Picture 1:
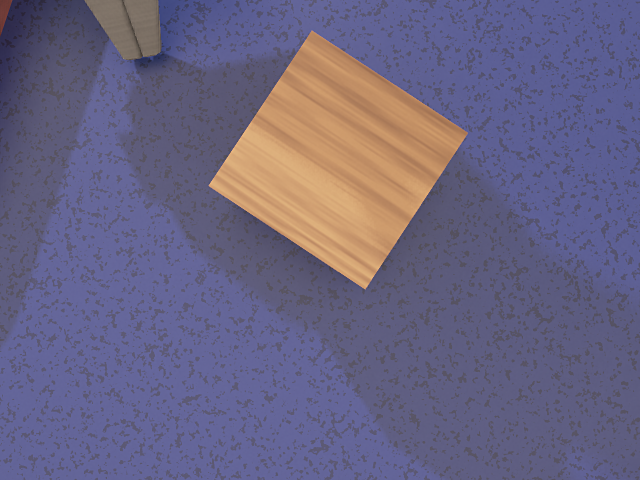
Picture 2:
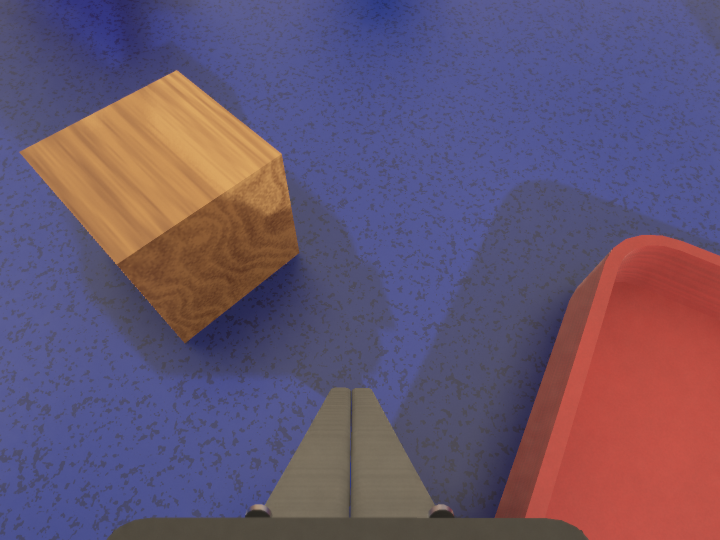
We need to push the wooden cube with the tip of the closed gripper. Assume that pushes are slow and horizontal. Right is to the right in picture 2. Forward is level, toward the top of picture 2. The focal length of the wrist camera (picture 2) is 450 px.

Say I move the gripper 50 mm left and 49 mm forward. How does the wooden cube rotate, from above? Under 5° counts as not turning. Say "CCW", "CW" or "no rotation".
no rotation

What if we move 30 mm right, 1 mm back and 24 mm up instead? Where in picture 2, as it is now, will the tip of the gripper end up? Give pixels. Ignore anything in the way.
[455, 380]

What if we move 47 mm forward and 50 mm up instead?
[353, 195]
